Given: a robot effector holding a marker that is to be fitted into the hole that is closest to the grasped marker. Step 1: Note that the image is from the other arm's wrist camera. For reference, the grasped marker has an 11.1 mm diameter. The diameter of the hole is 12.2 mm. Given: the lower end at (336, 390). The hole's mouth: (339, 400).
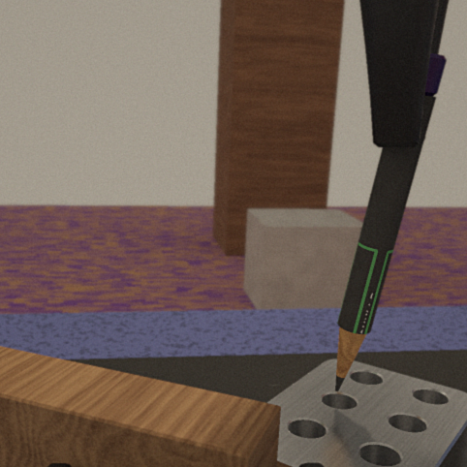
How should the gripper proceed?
Swing the marker's tail end 8.0° left and 2.8° farther from the camera, pivoting on its lower end. Move the marker 1.2 mm right and 5.2 mm farther from the camera. Then push it straight in.

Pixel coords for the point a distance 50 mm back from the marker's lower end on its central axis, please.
(373, 254)

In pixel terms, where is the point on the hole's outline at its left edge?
(321, 397)

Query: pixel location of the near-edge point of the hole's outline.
(338, 408)

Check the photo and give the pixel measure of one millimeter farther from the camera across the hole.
1.3

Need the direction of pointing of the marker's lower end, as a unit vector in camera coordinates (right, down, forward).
[-0.15, 0.92, 0.37]

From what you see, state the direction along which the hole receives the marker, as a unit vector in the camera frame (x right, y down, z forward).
[-0.03, 0.95, 0.30]

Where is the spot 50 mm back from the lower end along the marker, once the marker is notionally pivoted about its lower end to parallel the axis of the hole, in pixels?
(351, 249)

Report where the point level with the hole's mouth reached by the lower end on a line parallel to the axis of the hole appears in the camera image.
(335, 406)

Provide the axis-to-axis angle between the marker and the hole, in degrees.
8.5°
